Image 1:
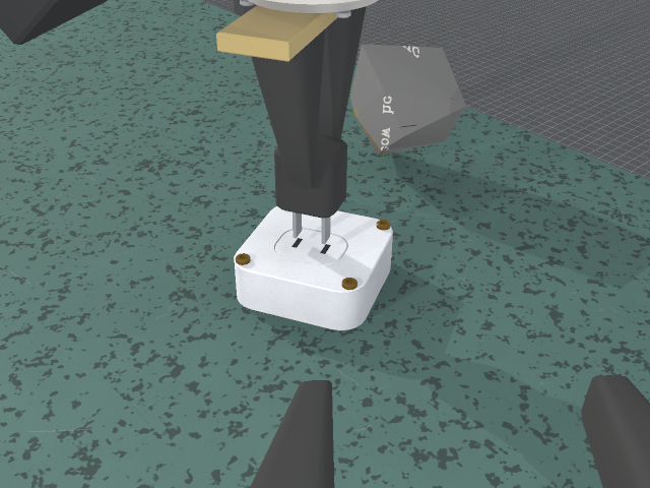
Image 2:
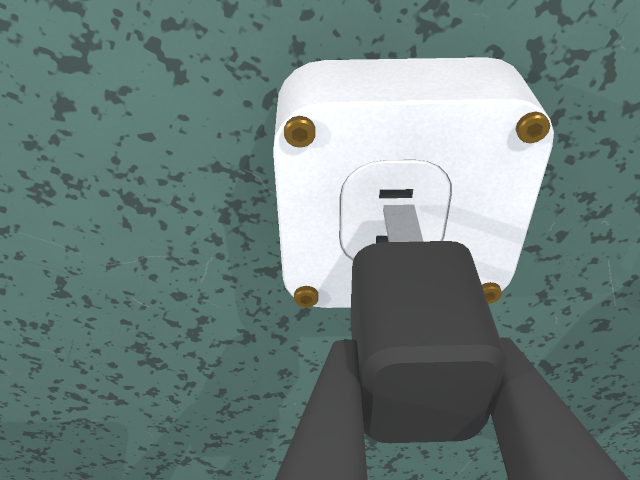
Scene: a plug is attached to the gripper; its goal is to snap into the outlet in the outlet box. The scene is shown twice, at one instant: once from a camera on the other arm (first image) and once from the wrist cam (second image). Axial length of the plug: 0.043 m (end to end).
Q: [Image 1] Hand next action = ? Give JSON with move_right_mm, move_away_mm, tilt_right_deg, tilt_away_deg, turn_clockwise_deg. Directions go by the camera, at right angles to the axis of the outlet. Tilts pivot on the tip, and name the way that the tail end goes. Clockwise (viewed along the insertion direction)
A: {"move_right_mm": -0.2, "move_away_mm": 0.1, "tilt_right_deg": 0, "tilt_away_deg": 0, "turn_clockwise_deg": 0}
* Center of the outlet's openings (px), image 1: (311, 245)
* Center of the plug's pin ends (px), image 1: (311, 237)
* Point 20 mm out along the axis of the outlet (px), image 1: (311, 205)
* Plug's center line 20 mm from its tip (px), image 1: (311, 195)
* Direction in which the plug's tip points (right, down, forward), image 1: [0.00, 0.83, 0.56]
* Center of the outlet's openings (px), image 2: (393, 217)
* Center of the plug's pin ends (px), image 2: (395, 230)
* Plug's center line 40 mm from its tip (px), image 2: (427, 390)
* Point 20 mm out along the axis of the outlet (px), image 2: (405, 282)
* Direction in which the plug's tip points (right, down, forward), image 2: [-0.02, -0.65, 0.76]
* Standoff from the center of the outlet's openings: 0.4 cm
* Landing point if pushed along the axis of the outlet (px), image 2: (393, 218)
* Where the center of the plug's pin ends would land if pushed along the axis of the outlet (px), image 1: (311, 246)

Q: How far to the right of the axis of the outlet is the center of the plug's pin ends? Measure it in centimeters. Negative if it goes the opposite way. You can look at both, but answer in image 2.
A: 0.0
